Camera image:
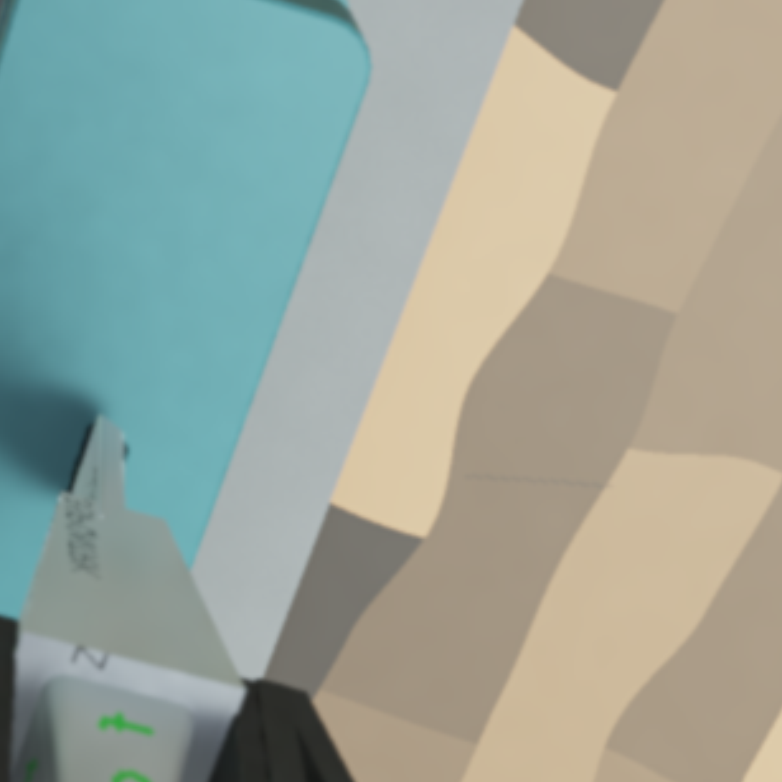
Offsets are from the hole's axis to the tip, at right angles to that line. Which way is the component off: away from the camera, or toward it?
toward

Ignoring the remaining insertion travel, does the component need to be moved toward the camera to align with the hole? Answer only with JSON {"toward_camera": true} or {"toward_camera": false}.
{"toward_camera": false}
